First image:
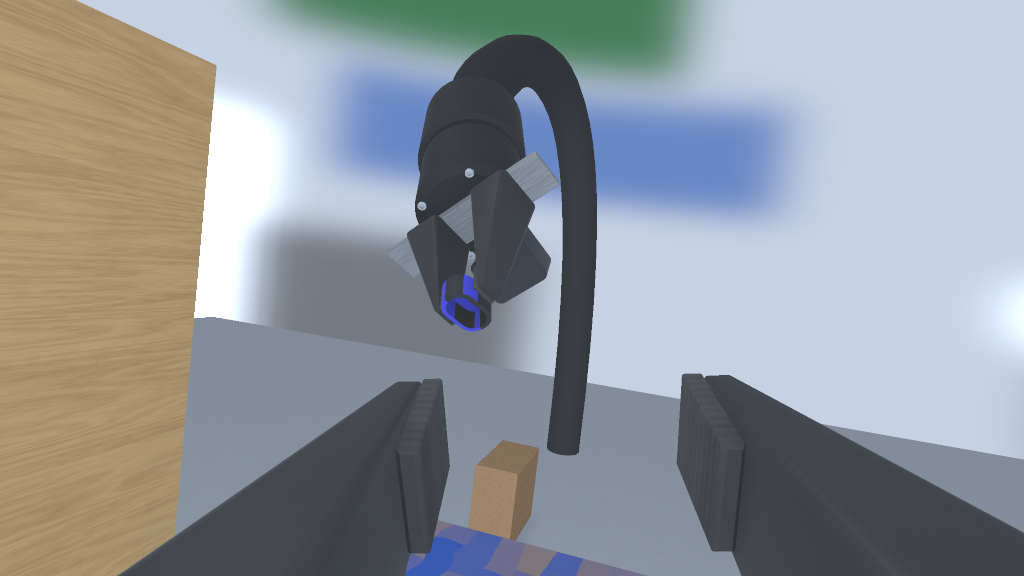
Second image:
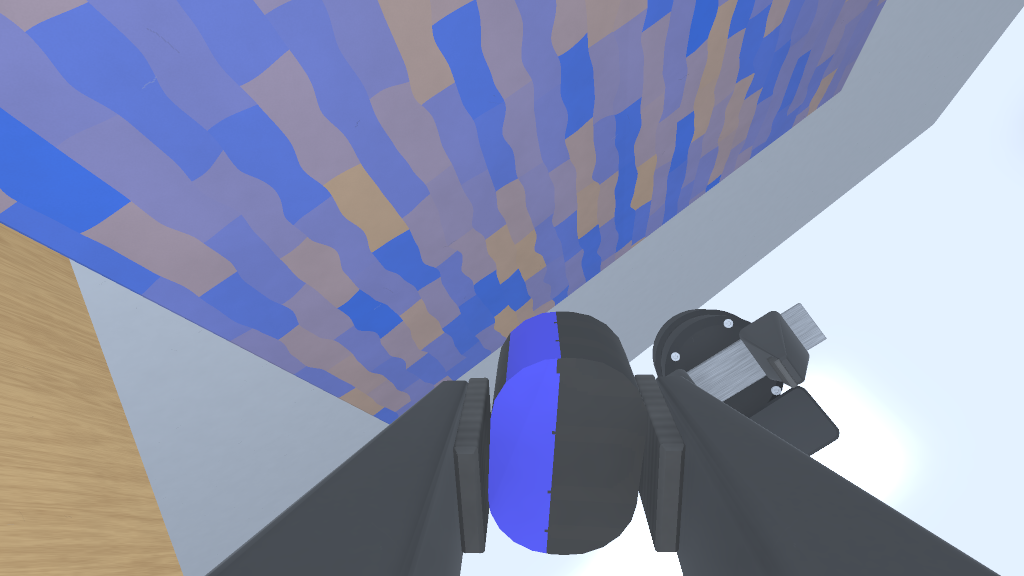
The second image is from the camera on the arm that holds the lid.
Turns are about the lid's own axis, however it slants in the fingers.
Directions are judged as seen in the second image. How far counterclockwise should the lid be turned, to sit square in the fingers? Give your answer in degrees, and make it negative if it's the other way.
4.7
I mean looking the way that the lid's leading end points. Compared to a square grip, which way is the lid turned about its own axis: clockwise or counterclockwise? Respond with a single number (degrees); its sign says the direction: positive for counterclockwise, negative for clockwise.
-4.7
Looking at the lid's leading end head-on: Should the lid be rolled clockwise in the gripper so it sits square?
Yes
